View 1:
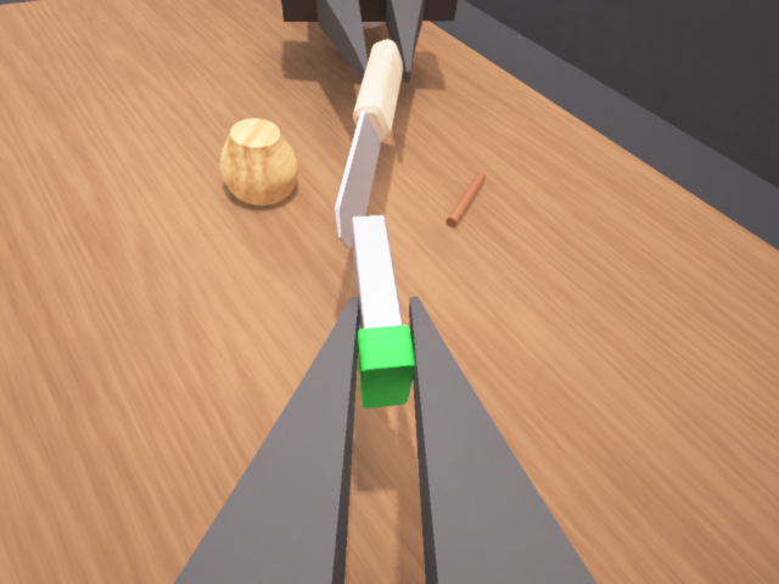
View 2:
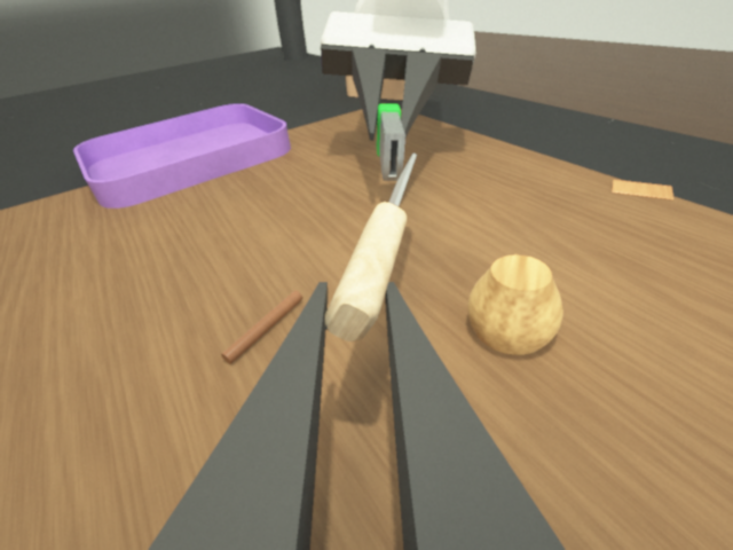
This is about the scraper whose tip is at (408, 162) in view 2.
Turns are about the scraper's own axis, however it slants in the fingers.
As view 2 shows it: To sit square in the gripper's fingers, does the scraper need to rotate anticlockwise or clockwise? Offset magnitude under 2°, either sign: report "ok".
anticlockwise
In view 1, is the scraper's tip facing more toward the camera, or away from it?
toward
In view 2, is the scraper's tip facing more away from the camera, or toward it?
away
